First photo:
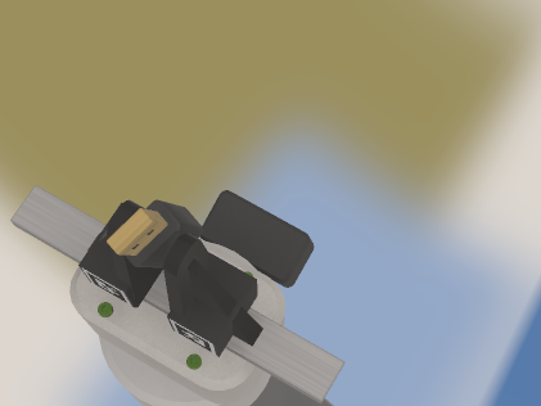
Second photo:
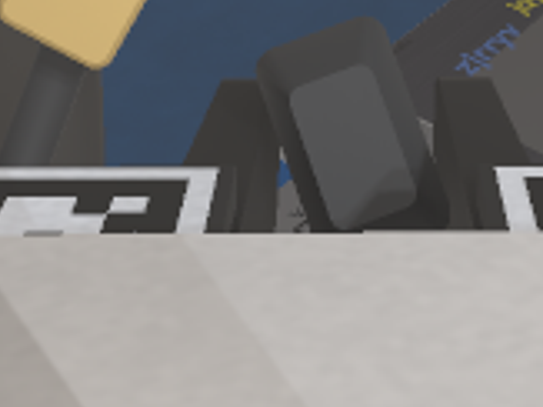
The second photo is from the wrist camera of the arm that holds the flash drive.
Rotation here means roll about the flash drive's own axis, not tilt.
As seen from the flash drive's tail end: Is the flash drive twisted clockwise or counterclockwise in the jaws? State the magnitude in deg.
counterclockwise, 20°
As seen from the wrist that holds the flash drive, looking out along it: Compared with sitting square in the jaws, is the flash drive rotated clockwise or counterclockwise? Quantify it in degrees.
counterclockwise, 20°
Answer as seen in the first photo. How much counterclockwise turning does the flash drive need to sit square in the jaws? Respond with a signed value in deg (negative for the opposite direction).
20
